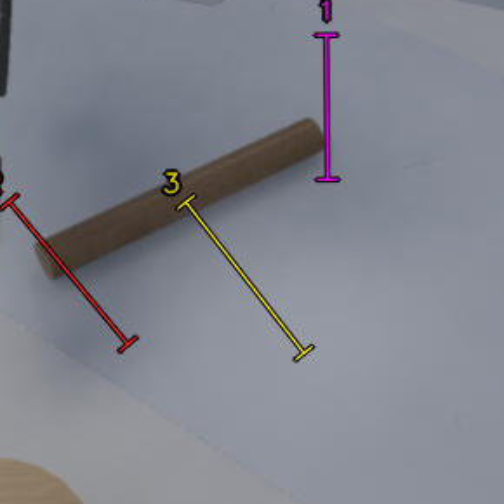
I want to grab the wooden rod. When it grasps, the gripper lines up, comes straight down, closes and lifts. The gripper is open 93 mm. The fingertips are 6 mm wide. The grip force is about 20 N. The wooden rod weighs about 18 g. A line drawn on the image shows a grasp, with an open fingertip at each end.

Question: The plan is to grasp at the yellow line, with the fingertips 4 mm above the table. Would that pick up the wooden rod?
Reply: No
